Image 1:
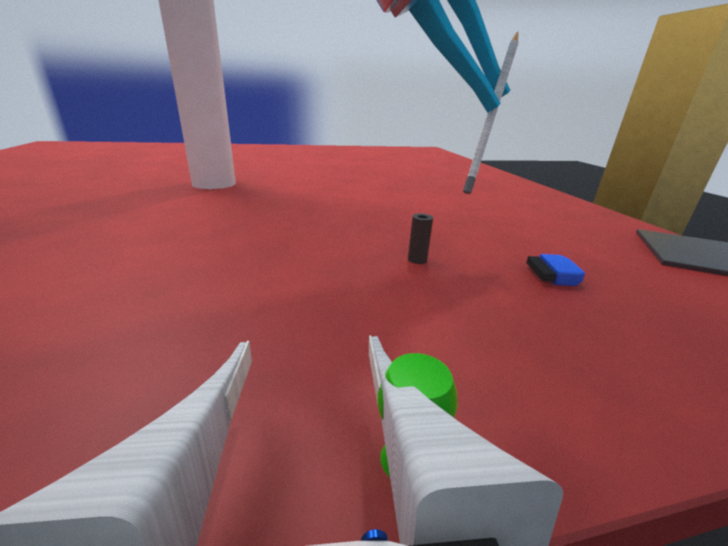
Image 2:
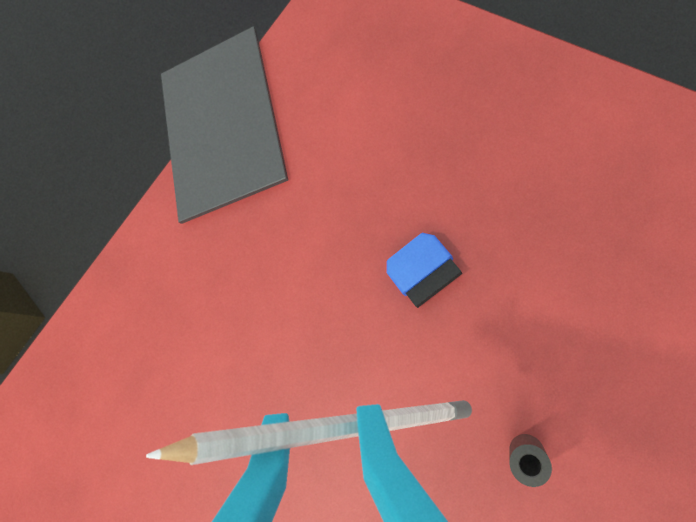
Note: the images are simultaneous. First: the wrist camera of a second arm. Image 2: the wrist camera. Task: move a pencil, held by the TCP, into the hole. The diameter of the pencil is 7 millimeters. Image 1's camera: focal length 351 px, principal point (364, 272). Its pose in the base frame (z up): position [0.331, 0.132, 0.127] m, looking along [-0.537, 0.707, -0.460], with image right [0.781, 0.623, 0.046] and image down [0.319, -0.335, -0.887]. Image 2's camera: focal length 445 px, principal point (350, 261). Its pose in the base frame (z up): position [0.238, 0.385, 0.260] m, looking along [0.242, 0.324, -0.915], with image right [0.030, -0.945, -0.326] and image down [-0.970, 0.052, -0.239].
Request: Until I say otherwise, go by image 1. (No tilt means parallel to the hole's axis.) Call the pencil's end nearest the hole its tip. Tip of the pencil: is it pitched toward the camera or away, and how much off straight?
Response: Toward, 26°
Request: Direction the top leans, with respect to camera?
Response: Away from the camera.
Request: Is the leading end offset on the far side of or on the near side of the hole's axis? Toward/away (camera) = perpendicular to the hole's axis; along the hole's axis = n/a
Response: far side
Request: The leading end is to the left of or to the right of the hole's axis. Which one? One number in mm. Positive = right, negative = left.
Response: 31
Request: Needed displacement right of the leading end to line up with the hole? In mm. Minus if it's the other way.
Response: -31
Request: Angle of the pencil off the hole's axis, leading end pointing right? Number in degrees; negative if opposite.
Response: -8
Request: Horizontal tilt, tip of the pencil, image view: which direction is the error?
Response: Left
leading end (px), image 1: (466, 193)
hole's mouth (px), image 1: (422, 216)
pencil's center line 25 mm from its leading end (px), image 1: (476, 162)
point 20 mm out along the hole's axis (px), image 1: (426, 192)
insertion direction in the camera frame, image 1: [-0.05, 0.89, 0.46]
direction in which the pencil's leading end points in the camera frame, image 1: [-0.29, 0.96, 0.07]
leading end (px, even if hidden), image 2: (465, 408)
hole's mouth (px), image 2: (530, 465)
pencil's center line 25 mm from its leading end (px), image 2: (430, 414)
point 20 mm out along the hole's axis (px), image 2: (532, 474)
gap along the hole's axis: 19 mm
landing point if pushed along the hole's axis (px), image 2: (469, 406)
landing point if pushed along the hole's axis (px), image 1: (462, 216)
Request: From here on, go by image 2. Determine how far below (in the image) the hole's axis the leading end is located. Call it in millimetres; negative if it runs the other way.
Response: -24
